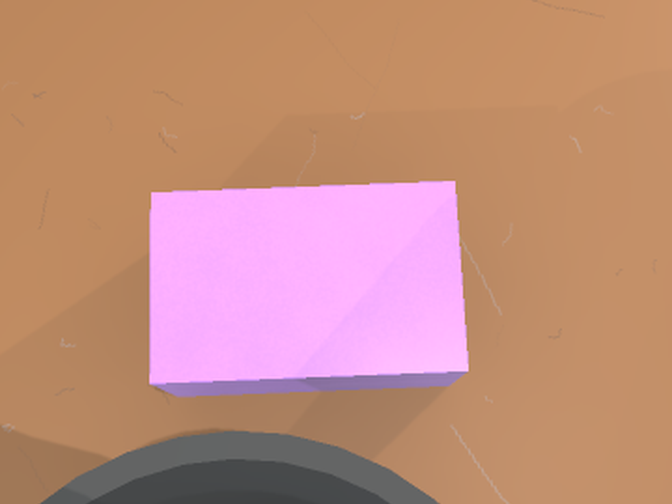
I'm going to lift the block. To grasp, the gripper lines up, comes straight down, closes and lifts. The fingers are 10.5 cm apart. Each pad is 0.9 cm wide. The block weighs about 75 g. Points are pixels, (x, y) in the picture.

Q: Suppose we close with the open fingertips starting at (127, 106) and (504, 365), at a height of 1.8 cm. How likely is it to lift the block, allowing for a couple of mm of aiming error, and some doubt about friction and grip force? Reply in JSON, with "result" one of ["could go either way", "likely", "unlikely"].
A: {"result": "could go either way"}
